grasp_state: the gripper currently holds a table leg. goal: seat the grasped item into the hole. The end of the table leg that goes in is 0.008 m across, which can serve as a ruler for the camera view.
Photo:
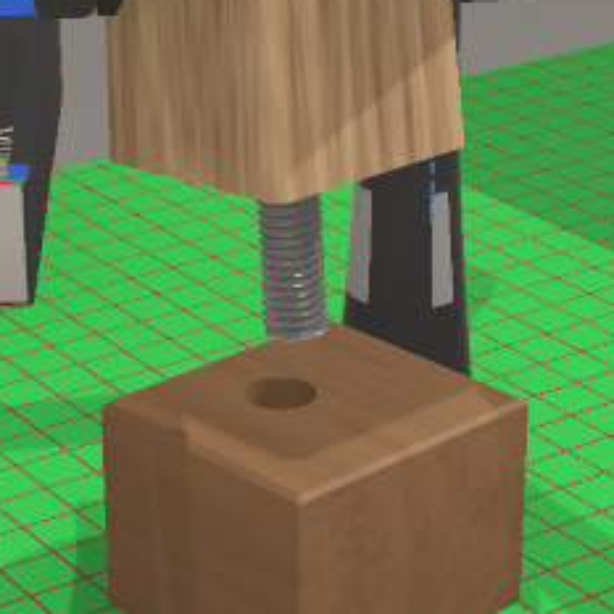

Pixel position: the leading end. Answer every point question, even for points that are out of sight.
(296, 331)

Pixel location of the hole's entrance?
(279, 393)

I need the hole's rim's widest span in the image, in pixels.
75

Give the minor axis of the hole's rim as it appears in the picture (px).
32

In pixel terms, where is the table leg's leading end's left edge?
(264, 333)

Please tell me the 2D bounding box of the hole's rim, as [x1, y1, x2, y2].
[242, 377, 316, 409]

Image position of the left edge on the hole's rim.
(242, 393)

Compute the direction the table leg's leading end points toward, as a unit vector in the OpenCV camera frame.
[0.05, 0.93, 0.35]

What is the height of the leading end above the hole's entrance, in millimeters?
12.5

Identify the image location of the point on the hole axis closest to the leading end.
(279, 302)

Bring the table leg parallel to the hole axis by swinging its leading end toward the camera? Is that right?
No

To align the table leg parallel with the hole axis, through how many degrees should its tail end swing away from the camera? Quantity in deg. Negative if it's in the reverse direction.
-4

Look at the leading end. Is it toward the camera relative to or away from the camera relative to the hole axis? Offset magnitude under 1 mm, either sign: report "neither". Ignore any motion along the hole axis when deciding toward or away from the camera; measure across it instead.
Toward

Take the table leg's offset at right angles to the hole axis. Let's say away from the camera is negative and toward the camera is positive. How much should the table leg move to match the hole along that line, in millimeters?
-9.0 mm

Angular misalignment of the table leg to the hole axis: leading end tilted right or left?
Right

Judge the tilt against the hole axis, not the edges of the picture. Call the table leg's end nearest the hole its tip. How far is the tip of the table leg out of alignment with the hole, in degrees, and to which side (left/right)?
3 degrees, right
